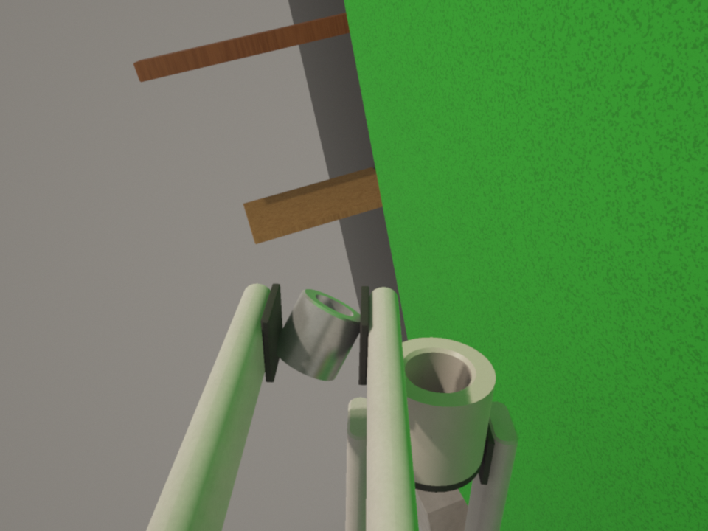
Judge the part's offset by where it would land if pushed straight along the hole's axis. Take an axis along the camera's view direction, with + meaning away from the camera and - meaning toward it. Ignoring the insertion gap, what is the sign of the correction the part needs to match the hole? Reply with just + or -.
+
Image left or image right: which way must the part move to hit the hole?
Image right
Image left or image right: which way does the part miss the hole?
Image left
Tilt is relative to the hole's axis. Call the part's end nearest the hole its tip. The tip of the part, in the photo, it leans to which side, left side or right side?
left
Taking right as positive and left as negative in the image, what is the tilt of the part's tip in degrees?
-25.4°
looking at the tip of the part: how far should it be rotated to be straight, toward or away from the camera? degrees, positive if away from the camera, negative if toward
+19.4°
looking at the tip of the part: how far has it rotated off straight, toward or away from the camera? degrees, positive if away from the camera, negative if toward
-19.4°
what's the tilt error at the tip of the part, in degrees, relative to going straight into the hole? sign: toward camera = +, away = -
+19.4°
